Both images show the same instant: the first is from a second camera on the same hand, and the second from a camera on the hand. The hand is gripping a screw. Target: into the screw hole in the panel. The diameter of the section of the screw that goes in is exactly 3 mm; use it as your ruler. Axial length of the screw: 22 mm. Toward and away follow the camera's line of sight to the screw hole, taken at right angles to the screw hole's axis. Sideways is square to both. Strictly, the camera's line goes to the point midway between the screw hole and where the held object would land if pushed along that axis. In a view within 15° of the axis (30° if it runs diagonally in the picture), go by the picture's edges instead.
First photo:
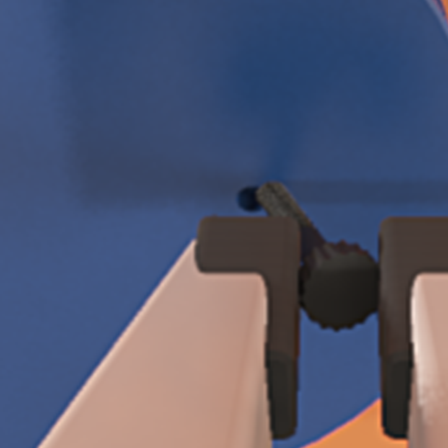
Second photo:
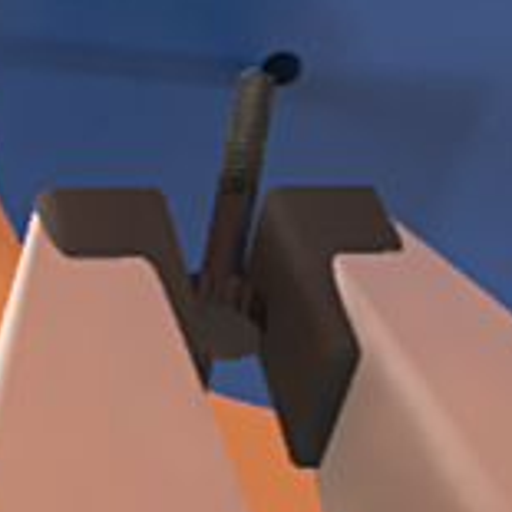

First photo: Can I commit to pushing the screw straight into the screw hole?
No. Tilt the screw's back end 14 degrees to the left and 13 degrees away from the viewer, pivoting on its leading end. Move the screw 1.9 mm to the left and 1.0 mm away from the viewer. Then slide it straight in.
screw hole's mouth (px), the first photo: (252, 199)
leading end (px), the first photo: (271, 194)
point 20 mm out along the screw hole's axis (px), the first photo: (254, 337)
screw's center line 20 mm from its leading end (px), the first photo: (336, 281)
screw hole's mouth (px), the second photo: (281, 68)
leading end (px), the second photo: (256, 82)
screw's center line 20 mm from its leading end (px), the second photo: (214, 306)
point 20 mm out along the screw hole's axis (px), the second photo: (336, 257)
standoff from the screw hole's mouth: 0.6 mm
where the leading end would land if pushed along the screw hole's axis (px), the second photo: (255, 77)
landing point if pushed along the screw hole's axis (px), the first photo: (271, 190)
